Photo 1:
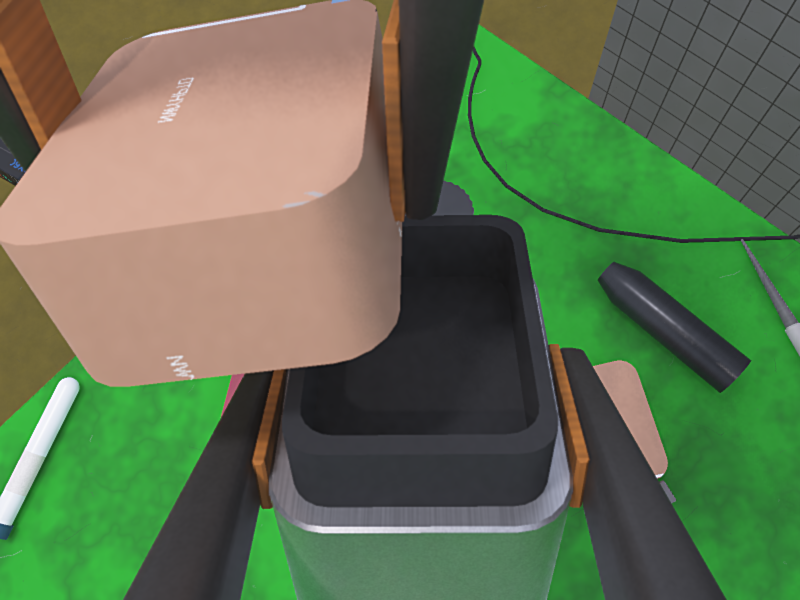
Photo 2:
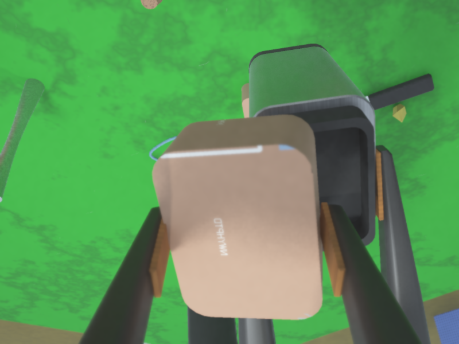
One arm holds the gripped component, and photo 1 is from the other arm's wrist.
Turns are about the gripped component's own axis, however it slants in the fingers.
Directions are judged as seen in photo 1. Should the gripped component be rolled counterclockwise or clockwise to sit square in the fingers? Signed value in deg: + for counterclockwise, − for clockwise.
-7
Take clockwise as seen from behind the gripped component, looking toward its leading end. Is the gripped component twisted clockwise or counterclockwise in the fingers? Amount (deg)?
7° counterclockwise
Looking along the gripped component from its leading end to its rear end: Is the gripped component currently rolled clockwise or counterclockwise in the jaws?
clockwise
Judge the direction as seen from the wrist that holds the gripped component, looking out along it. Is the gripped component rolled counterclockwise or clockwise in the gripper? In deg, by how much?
7° counterclockwise
